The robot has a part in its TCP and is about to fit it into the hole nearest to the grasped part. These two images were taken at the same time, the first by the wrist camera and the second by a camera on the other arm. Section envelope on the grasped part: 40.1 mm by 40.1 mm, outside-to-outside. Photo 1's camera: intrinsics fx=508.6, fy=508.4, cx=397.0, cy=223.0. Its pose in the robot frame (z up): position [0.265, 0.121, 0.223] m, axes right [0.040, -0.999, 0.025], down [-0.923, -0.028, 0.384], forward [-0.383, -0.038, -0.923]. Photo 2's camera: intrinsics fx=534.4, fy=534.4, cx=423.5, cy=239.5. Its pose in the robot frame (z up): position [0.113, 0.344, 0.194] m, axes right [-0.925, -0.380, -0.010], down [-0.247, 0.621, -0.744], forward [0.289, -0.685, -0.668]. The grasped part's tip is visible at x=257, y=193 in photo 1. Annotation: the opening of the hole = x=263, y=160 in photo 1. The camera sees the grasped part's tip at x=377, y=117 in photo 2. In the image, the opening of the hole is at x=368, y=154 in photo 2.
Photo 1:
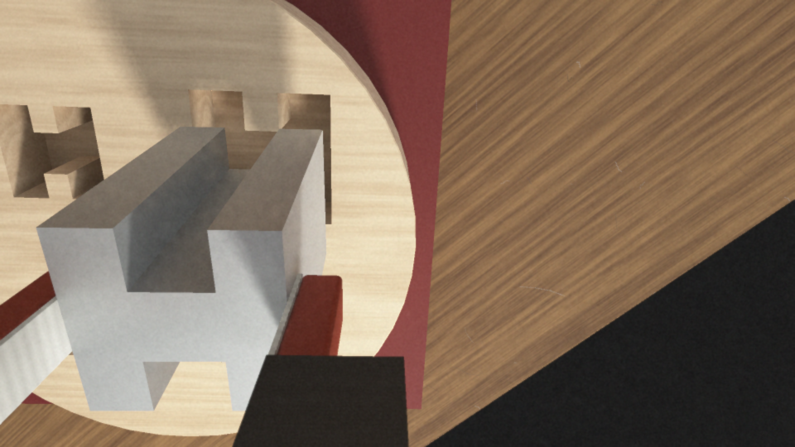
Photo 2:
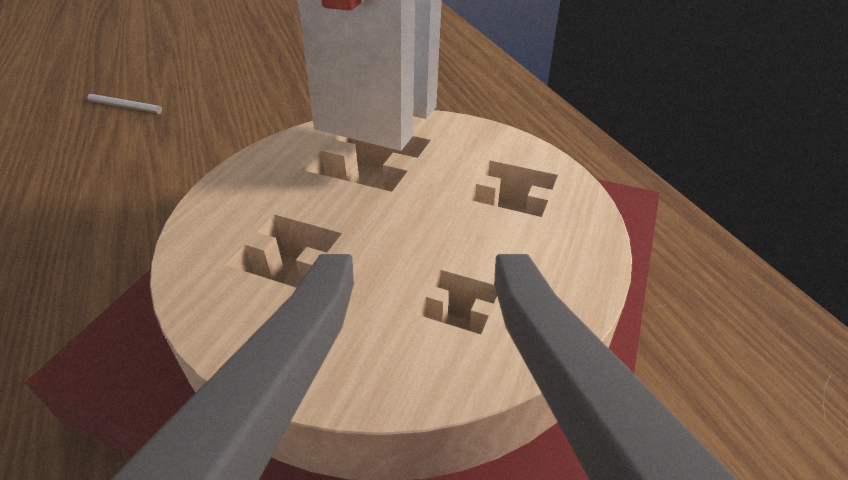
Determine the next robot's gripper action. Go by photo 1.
Swing the part's back end 2 degrees toward the top of the picture, pivoting on its leading end. Shift the part 1.8 mm left and 5.0 mm toward the top of the picture. Then guide it straight in.
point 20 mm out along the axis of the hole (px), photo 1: x=249, y=178
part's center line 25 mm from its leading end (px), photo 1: x=236, y=229
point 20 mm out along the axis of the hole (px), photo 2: x=365, y=115
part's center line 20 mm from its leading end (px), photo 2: x=376, y=74
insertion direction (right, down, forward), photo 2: [0.01, 0.74, 0.67]
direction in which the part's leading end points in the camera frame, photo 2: [-0.03, 0.74, 0.67]
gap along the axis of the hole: 18.9 mm
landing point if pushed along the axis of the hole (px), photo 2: x=380, y=154
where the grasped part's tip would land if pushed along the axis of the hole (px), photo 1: x=270, y=175

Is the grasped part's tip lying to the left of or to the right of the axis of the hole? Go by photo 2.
right

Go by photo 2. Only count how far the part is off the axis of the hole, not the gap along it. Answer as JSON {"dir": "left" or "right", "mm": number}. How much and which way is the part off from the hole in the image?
{"dir": "right", "mm": 5.3}

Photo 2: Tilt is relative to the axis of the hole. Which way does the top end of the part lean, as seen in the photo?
Right
